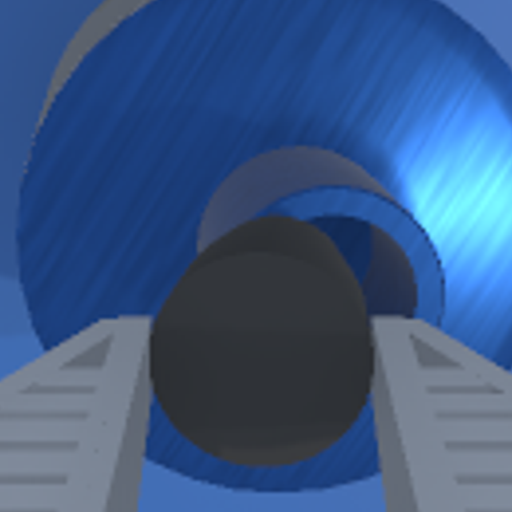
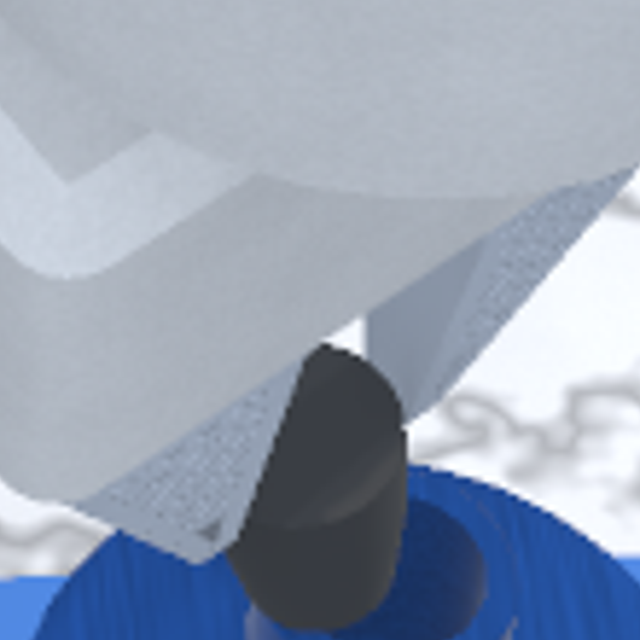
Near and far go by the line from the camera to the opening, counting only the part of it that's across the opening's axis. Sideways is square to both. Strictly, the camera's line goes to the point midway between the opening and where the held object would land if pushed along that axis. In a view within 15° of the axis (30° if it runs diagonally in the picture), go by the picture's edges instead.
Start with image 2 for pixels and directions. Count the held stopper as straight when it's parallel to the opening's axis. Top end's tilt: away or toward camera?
toward
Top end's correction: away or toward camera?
away
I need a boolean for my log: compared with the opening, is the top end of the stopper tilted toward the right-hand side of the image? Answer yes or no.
no
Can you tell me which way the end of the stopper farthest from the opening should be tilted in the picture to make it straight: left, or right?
Right
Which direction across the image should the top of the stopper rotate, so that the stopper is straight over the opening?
Right
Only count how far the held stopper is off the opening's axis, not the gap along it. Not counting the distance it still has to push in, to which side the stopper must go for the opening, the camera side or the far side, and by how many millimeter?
To the far side, 2.4 mm.
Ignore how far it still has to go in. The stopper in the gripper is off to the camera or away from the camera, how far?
To the camera, 2.4 mm.
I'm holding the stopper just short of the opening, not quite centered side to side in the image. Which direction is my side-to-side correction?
Rightward.
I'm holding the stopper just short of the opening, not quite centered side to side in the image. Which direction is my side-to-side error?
Leftward.
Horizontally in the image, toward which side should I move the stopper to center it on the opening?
The right.
